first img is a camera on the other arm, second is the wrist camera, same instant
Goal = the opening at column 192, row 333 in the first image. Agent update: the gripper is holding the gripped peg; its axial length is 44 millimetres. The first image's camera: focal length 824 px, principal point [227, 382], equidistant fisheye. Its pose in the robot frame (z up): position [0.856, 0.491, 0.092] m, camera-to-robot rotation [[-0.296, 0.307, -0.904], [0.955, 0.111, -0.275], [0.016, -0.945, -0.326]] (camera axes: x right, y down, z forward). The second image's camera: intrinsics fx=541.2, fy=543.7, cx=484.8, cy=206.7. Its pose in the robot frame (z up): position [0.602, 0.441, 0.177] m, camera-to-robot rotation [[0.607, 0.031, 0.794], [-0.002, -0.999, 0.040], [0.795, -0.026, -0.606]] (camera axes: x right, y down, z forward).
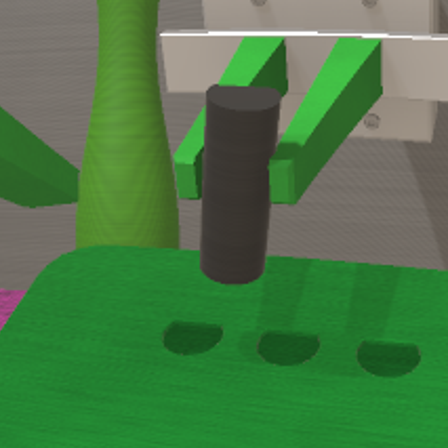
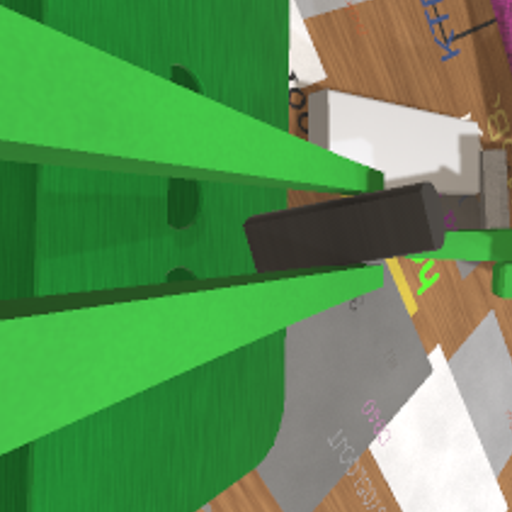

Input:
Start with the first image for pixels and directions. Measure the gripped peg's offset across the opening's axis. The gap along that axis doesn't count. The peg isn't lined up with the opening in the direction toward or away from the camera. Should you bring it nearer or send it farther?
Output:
Farther

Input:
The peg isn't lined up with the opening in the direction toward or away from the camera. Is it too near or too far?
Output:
Too near

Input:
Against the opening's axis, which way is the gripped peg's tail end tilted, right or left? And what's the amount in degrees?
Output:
Right, 9.8°

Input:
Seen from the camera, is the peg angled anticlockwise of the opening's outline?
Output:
Yes

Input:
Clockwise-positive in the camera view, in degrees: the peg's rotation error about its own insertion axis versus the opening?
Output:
-14.2°
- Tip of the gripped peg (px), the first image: [232, 265]
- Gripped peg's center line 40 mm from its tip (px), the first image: [242, 111]
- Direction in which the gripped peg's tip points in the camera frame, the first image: [-0.05, 0.71, 0.70]
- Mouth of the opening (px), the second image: [180, 299]
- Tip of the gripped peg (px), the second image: [261, 246]
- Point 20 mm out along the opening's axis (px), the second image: [254, 301]
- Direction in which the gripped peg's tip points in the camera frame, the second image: [-0.96, 0.17, 0.22]
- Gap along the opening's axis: 22 mm
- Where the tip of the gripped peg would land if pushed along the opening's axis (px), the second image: [179, 246]
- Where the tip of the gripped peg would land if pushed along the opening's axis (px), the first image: [242, 335]
